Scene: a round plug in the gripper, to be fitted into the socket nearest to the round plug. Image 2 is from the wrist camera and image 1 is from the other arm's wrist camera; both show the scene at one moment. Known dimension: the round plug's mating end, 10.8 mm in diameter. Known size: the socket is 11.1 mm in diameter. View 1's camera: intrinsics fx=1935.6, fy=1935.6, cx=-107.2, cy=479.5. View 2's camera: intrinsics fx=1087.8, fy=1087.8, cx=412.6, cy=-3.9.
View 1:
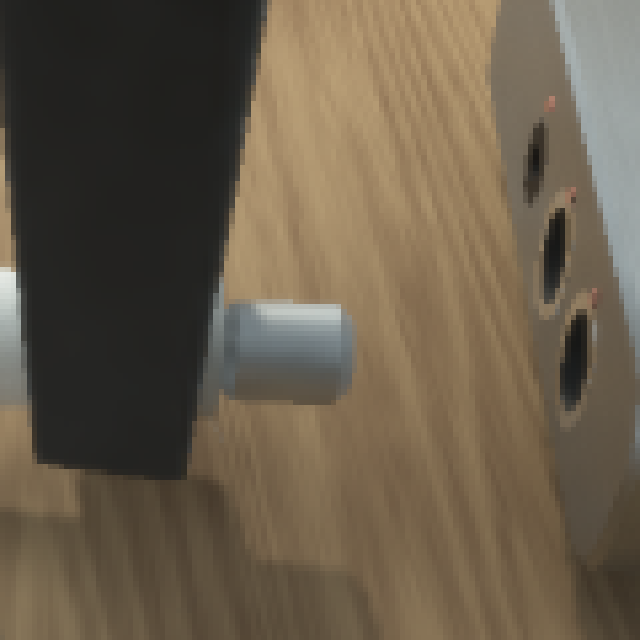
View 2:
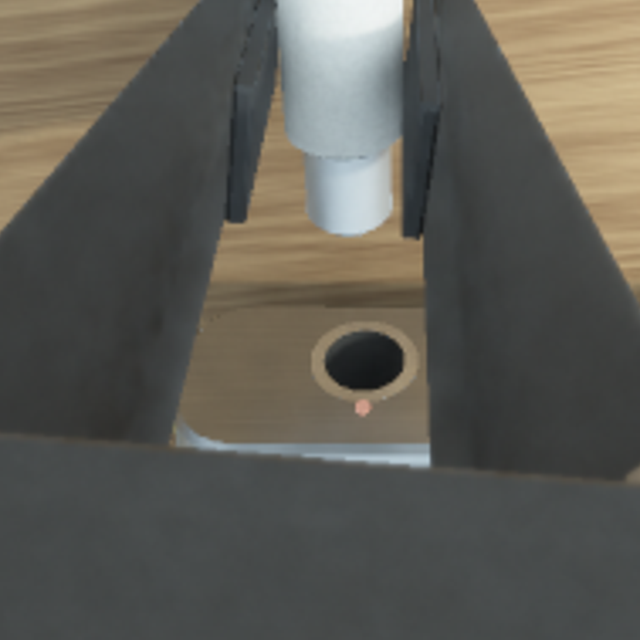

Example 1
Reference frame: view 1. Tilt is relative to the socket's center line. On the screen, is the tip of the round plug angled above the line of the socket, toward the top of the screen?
Yes

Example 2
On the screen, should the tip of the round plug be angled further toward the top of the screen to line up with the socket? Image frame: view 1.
No

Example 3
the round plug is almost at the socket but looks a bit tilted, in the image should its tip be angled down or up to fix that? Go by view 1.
its tip should be angled down.

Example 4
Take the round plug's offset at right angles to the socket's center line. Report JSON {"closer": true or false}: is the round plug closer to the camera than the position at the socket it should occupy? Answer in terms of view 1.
{"closer": true}

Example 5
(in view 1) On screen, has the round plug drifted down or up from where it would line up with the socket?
Down
